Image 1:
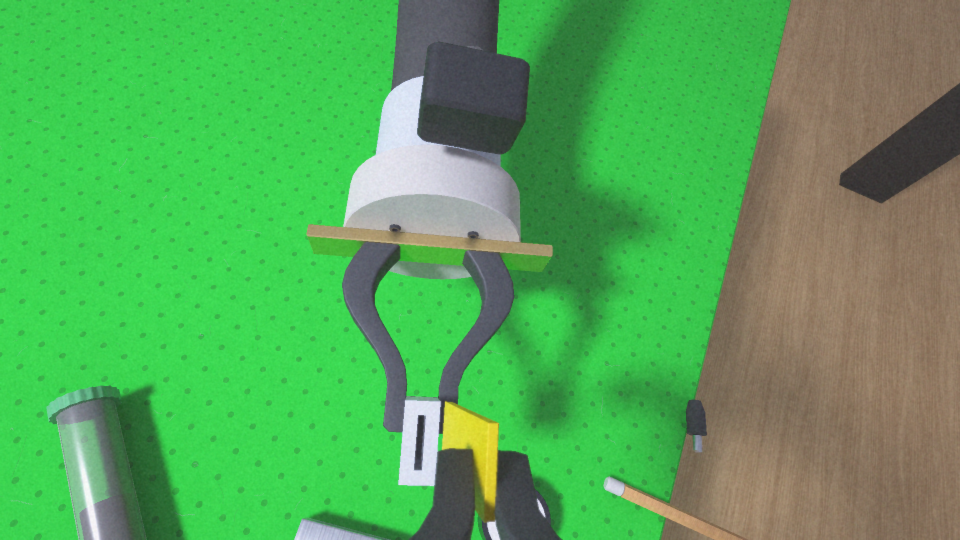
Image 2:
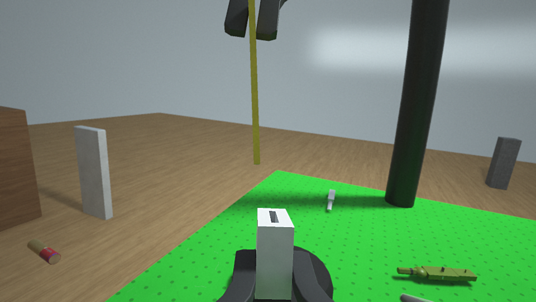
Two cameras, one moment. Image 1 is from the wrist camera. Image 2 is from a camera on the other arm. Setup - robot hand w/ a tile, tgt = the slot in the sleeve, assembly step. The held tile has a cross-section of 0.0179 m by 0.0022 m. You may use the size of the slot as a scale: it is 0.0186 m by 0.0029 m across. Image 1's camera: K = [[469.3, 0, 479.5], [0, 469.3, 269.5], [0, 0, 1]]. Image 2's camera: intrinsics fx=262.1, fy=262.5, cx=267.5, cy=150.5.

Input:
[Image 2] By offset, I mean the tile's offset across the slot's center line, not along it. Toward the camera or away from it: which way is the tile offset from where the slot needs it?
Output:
Toward
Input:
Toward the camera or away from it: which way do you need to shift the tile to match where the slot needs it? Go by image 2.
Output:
Away
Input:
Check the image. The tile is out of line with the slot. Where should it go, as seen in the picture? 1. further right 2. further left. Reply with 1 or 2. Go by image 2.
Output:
1
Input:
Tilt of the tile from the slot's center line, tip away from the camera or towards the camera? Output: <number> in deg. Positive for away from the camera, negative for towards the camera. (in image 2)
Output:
0
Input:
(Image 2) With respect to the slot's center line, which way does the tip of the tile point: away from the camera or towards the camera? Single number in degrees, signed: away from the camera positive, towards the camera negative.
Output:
0
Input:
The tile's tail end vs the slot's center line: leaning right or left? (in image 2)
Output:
left
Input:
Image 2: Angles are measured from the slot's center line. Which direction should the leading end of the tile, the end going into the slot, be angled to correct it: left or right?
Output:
left
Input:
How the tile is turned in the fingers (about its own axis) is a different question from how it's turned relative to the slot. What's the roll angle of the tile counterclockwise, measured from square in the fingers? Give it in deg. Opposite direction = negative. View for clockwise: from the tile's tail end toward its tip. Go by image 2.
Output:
0
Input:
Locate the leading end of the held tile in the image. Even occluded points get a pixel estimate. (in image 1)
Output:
(446, 431)
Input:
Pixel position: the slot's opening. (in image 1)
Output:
(419, 442)
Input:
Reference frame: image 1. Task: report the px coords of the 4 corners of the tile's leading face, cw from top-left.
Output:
(445, 401), (451, 401), (448, 461), (441, 461)
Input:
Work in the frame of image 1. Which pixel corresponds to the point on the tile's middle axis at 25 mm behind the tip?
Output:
(460, 443)
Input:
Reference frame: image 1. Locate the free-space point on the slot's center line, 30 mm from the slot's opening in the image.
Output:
(420, 458)
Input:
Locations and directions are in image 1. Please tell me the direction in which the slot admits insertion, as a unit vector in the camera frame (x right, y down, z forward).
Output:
[-0.13, 0.20, 0.97]
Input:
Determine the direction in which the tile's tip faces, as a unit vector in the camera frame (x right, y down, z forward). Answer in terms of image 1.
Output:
[-0.21, 0.20, 0.96]
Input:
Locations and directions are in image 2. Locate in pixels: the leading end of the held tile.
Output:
(256, 163)
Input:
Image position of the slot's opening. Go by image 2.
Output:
(273, 216)
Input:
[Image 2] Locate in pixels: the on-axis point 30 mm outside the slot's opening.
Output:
(276, 141)
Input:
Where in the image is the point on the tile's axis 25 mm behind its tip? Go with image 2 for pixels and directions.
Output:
(254, 95)
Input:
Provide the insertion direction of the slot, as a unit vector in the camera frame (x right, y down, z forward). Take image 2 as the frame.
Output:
[-0.05, 1.00, 0.00]
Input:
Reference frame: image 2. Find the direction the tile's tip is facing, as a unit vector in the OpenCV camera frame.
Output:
[0.03, 1.00, 0.01]
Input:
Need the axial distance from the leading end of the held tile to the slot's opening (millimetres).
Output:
21.3
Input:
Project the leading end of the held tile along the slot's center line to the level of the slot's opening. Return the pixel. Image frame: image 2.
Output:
(254, 220)
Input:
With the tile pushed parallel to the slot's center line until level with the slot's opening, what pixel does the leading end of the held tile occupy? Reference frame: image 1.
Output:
(442, 423)
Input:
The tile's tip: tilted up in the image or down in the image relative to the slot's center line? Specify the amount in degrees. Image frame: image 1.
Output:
0°
